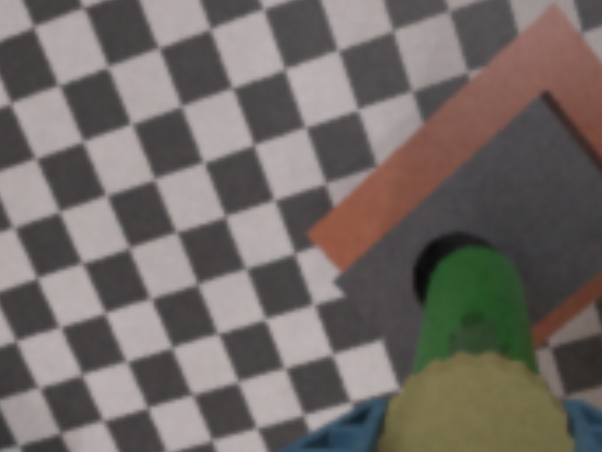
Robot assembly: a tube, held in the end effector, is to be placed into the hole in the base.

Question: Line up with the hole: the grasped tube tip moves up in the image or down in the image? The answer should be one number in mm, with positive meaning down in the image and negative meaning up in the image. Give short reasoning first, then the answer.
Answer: Leading end at [476, 293], hole at [460, 280]
Gap along the axis ≈ 12.4 mm
Pushed straight in, it lands at [480, 283]
Its miss has a component of 2.5 px down in the image
Scale that way ≈ 3.63 px/mm
Offset = 2.5 / 3.63 = 0.7 mm
Final answer: -0.7
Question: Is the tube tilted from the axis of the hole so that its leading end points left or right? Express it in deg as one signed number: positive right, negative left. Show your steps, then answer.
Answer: Leading end at [476, 293]
50 mm back along its center line: [476, 348]
If it were straight, that would be at [452, 345]
The difference has a component of 23.5 px right
At about 4.68 px/mm, that's 23.5 / 4.68 = 5.0 mm
Its back end leans asin(5.0 / 50) = 6° that way, so its leading end points left
Final answer: -6
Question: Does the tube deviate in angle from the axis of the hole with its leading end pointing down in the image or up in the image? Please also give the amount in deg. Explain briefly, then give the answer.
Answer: Leading end at [476, 293]
50 mm back along its center line: [476, 348]
If it were straight, that would be at [452, 345]
The difference has a component of 3.0 px down in the image
At about 4.55 px/mm, that's 3.0 / 4.55 = 0.7 mm
Its back end leans asin(0.7 / 50) = 1° that way, so its leading end points up in the image
Final answer: up, 1 degree
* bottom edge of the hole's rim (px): [460, 327]
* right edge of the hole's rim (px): [508, 281]
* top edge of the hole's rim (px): [459, 231]
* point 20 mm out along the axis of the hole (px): [450, 296]
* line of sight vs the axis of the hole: 14 degrees
